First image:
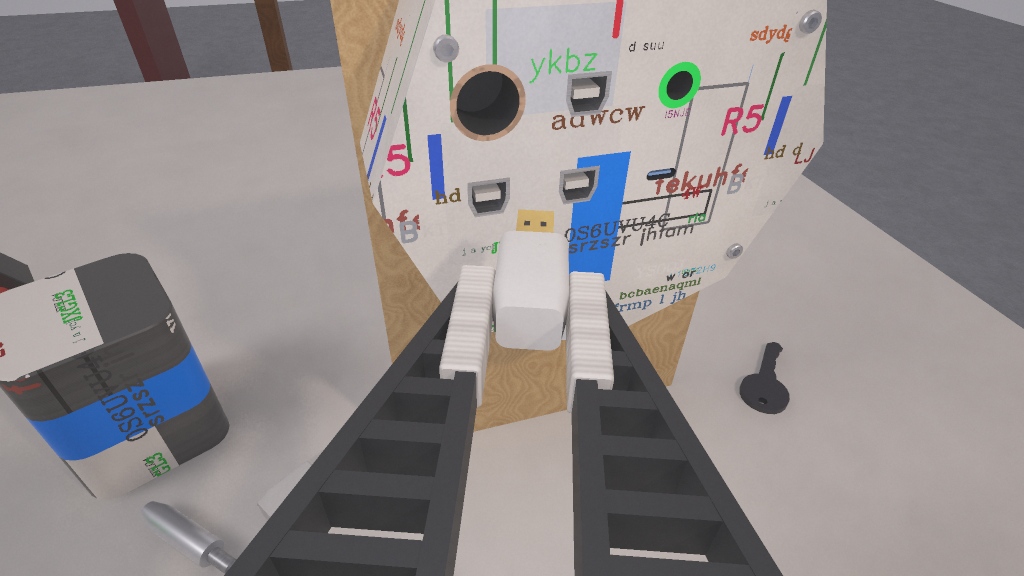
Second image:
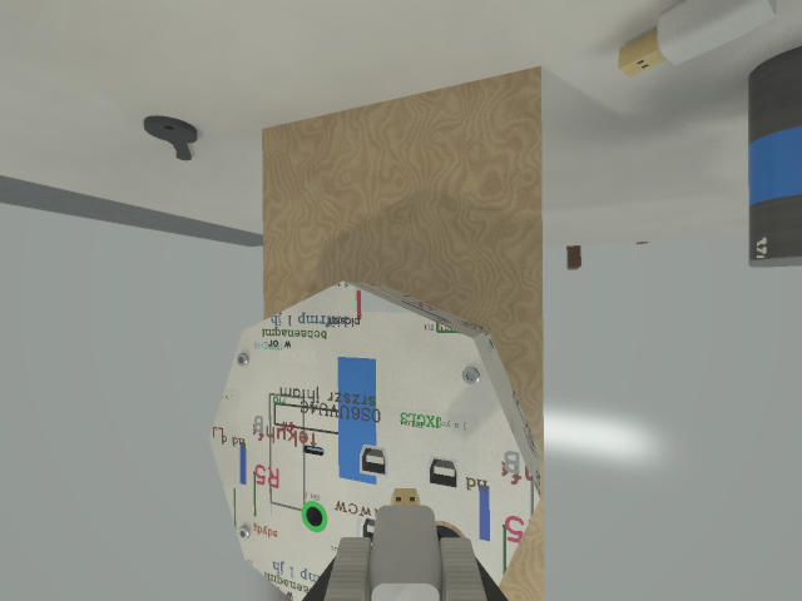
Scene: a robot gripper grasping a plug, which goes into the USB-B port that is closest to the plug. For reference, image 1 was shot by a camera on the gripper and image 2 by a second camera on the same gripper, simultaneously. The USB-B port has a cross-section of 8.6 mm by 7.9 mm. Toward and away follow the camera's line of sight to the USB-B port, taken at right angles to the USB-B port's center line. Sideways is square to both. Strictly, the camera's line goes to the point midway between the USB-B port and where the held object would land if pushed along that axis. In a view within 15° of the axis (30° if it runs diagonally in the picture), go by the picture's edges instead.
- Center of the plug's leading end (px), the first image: (535, 223)
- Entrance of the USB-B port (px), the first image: (489, 198)
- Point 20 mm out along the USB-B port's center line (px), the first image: (512, 243)
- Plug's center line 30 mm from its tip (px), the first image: (530, 310)
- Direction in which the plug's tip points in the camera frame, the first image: [0.06, -0.63, 0.77]
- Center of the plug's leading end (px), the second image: (405, 500)
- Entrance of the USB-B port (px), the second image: (443, 472)
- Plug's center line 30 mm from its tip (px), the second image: (405, 589)
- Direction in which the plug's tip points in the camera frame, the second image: [0.01, -0.01, 1.00]
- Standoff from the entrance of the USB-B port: 16.1 mm
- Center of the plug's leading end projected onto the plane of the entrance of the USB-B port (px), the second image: (422, 473)
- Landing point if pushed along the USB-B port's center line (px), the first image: (514, 189)

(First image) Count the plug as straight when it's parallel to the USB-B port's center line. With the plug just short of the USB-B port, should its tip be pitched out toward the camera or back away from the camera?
Out toward the camera

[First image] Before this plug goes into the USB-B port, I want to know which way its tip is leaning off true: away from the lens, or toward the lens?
Away from the lens

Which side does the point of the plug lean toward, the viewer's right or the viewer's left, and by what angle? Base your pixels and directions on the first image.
The viewer's right, 18.3°

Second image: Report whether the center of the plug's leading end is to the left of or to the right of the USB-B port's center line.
Left

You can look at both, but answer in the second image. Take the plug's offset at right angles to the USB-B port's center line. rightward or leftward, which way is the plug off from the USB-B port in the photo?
leftward

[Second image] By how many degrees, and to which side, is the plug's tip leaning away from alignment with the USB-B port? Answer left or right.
17.7 degrees, left

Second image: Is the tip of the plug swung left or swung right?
It's swung left.
